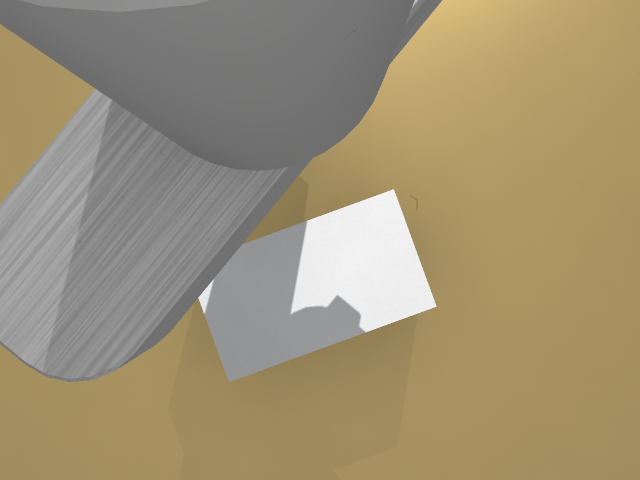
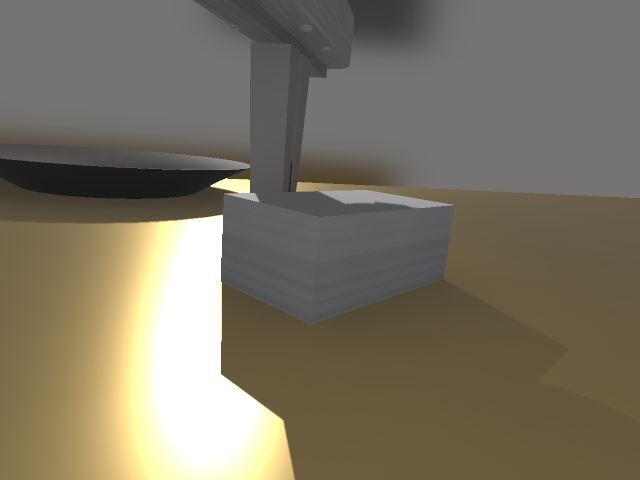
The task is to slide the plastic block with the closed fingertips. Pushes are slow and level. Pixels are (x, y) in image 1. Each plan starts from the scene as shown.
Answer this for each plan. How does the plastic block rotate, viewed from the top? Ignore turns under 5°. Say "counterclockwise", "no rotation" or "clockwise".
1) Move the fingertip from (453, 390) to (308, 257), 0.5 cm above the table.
counterclockwise
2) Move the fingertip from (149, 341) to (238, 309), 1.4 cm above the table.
no rotation
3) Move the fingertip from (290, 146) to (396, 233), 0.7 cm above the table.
clockwise
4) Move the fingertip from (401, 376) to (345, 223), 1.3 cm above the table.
counterclockwise
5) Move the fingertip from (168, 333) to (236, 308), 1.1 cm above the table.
no rotation
